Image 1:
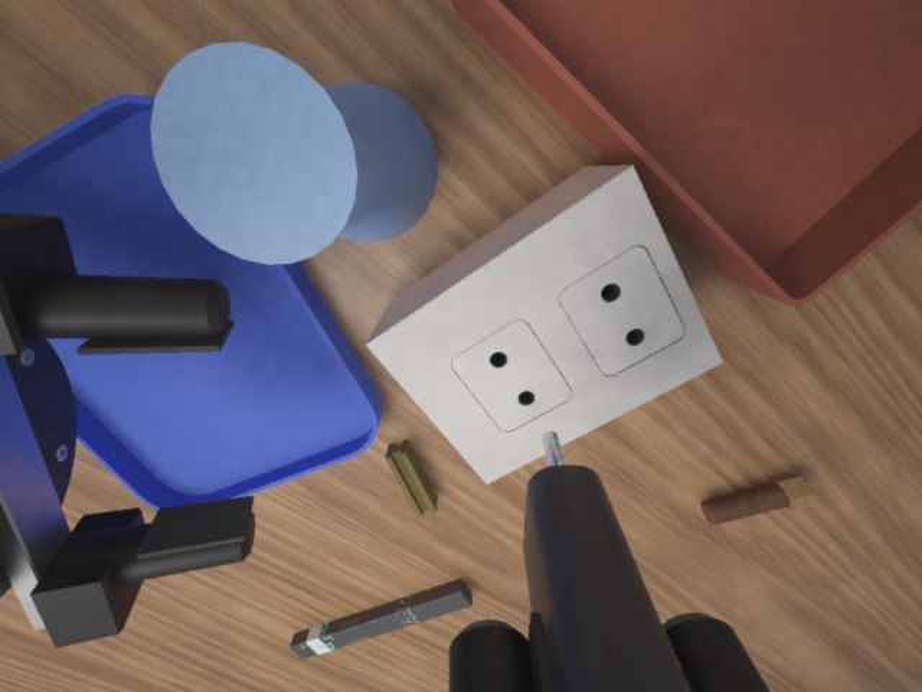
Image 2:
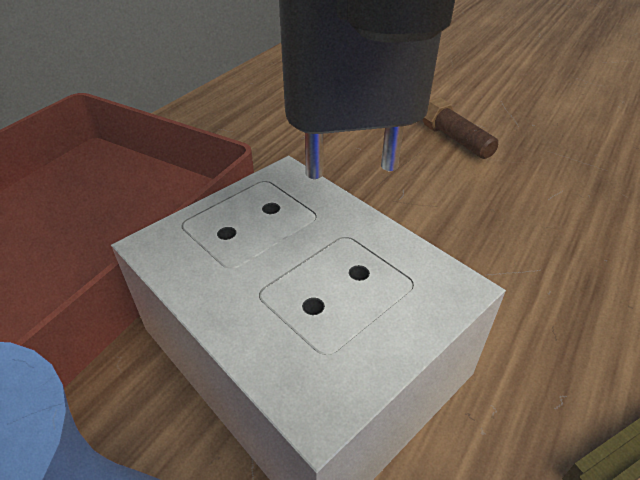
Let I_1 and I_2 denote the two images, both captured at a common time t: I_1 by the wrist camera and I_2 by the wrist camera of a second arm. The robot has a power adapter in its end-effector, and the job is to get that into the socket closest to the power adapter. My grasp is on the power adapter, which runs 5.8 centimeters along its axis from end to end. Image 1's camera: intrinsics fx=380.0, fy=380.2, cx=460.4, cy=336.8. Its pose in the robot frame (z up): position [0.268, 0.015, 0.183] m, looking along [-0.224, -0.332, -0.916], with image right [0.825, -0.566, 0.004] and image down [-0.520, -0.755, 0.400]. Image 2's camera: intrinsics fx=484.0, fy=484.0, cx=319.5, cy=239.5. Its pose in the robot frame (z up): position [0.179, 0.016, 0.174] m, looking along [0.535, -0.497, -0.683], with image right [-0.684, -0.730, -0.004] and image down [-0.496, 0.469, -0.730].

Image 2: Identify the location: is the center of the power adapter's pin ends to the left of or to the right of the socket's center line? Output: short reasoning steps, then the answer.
Tip at (352, 171), socket at (337, 289)
Gap along the axis ≈ 38.8 mm
Pushed straight in, it lands at (347, 277)
Its miss has a component of 9.5 px right
Scale that way ≈ 3.34 px/mm
Offset = 9.5 / 3.34 = 2.8 mm
=> right
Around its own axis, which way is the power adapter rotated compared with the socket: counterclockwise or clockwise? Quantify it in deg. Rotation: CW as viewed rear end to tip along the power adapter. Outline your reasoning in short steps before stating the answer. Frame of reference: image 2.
Across its tip, its midline runs from (306, 176) to (397, 166)
Matched to the socket, that would run from (318, 191) to (383, 152)
So it's rolled about 33° clockwise
=> 33° clockwise
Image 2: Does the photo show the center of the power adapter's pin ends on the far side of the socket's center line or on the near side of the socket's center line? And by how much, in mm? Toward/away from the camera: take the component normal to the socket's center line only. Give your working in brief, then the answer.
Image 2: tip at (352, 171), socket at (337, 289)
Image 1: tip at (546, 465), socket at (512, 379)
Let g be the gap along the axis, d the offset away from image 2's camera, and s the offset to the right in image 2
s ≈ 2.8 mm
In image 2 it looks 29.2 mm out along the axis: 0.66 g + 0.75 d - 0.01 s = 29.2
In image 1 it looks 3.0 mm across the axis (right is positive): 0.88 d - 0.47 s = 3.0
Solving: g = 38.7 mm, d = 4.9 mm
=> 4.9 mm to the far side
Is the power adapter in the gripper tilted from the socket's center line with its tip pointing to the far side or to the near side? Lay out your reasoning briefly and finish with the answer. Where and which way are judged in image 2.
If it were straight, the power adapter would be seen about 55° from end-on
It's seen about 53° from end-on
Its rear end leans 55 - 53 = 2° to the near side, so its tip points to the far side
=> far side
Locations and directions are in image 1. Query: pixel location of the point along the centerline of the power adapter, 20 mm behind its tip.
(563, 530)
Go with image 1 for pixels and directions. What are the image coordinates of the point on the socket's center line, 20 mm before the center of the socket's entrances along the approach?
(521, 412)
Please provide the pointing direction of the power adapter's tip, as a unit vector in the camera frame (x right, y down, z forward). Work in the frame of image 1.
[0.03, -0.40, 0.92]
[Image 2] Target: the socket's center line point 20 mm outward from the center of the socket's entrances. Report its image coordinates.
(338, 239)
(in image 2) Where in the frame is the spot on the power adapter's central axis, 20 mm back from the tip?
(356, 97)
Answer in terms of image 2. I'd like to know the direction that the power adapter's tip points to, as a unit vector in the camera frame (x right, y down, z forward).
[0.00, 0.71, 0.70]
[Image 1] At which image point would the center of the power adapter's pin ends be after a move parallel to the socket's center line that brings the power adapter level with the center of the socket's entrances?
(524, 388)
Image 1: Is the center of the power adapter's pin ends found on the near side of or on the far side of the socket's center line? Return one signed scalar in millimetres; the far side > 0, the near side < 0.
+4.9
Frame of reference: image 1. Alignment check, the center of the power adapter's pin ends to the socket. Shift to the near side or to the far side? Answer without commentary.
near side
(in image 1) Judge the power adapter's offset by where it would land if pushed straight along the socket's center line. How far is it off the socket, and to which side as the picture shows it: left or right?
2.9 mm to the right
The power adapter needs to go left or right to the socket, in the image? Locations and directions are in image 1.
Left
